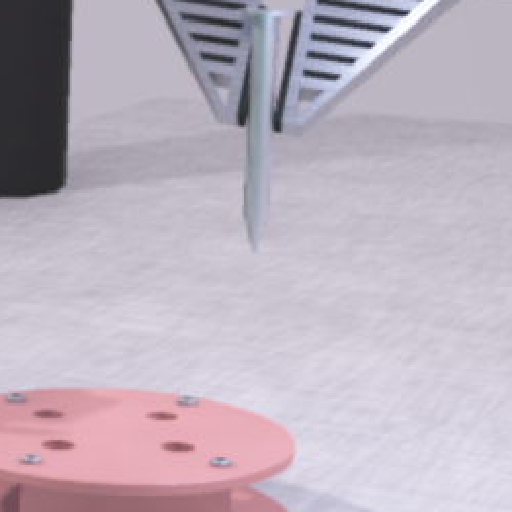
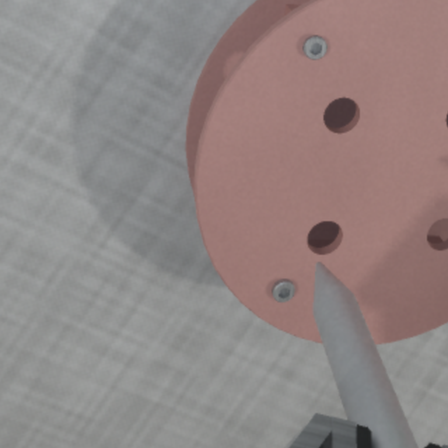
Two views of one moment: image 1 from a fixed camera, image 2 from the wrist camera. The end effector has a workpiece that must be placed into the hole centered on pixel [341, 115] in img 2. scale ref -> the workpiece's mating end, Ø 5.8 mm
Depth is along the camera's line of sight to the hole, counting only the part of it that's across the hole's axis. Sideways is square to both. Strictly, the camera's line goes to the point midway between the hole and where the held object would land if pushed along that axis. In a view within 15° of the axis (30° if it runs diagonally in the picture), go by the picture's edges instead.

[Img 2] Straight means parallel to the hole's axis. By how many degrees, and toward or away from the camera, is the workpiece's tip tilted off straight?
2 degrees, toward the camera.

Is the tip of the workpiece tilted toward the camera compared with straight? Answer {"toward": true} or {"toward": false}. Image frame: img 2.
{"toward": true}

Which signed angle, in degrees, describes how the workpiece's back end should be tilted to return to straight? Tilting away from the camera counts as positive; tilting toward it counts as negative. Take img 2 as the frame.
-2°

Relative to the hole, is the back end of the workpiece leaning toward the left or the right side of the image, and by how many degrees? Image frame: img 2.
Toward the left side, 2 degrees

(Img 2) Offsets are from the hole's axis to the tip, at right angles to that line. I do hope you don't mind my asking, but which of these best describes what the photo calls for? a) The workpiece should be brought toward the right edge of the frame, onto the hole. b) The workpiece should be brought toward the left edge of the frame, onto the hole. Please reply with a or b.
a

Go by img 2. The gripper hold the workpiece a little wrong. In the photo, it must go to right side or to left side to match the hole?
Right side

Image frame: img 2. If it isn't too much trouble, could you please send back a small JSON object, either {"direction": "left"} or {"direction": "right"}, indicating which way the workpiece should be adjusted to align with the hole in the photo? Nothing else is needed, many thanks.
{"direction": "right"}
